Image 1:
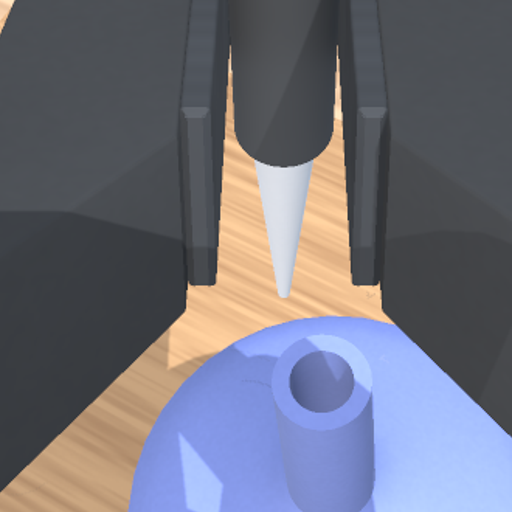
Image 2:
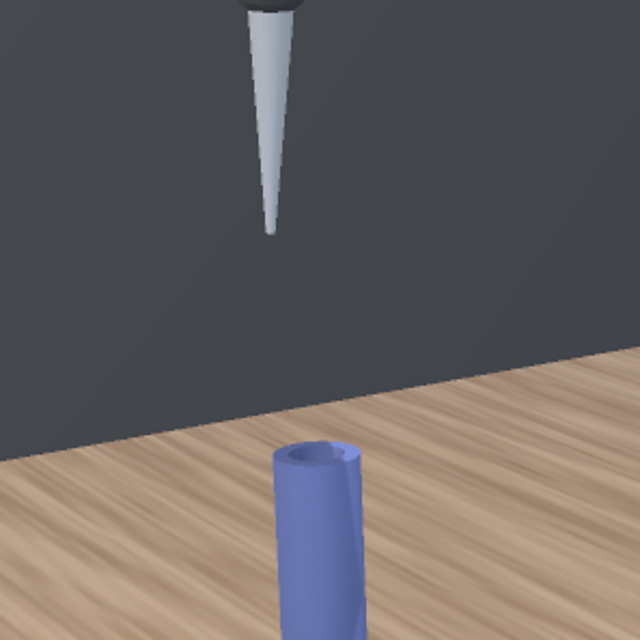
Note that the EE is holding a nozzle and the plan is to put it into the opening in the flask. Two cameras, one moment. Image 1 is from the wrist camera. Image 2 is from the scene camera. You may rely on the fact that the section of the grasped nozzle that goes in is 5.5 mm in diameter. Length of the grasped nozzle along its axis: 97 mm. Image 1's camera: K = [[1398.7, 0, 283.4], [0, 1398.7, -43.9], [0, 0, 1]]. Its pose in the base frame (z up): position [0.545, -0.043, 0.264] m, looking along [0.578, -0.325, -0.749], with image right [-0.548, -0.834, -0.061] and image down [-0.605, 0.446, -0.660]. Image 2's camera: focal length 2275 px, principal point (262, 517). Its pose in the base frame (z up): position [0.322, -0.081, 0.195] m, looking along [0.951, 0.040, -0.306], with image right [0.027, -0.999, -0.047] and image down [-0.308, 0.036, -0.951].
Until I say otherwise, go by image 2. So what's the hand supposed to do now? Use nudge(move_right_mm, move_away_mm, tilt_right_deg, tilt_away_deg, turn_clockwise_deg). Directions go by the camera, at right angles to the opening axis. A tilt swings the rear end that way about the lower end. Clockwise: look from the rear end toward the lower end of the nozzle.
nudge(4.6, 2.2, -3, 2, 0)
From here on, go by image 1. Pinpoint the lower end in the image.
(283, 292)
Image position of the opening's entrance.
(321, 381)
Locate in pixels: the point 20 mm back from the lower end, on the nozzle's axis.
(283, 181)
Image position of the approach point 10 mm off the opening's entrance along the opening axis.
(318, 341)
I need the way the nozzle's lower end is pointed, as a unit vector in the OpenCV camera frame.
[0.00, 0.66, 0.75]
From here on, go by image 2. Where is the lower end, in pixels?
(270, 232)
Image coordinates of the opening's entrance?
(316, 453)
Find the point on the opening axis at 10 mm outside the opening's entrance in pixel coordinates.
(313, 378)
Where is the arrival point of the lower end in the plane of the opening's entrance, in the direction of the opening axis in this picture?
(281, 459)
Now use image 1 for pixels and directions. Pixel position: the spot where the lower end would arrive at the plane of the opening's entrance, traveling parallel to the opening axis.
(300, 419)
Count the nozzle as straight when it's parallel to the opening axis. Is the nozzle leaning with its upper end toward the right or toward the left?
Its upper end is leaning toward the right.
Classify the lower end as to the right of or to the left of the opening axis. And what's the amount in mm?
3 mm left
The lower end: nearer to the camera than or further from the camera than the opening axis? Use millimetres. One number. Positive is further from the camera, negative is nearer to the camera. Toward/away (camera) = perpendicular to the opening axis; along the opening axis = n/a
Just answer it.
-4
